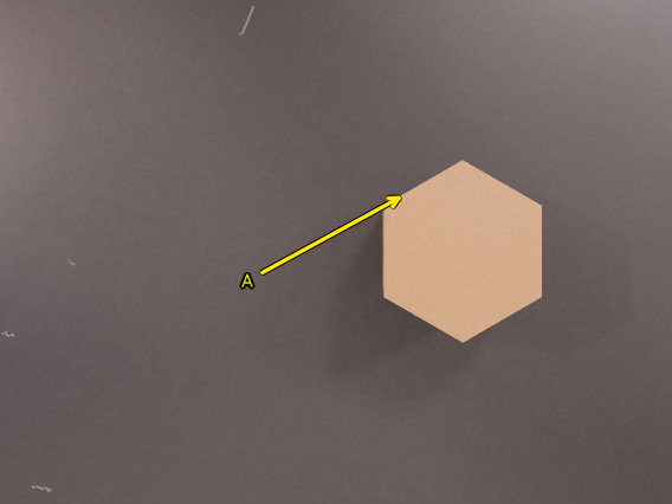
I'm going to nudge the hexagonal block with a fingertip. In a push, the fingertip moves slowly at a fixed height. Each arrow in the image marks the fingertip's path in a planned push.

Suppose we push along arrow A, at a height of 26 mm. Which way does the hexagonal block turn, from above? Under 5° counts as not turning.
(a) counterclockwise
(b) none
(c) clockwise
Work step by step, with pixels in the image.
The push goes from (262, 272) to (398, 198).
In the image, it goes mostly right.
The center of mass is at (454, 250).
The push's line passes above the center of mass.
Pushing right, above the center of mass, turns it clockwise.
Answer: c
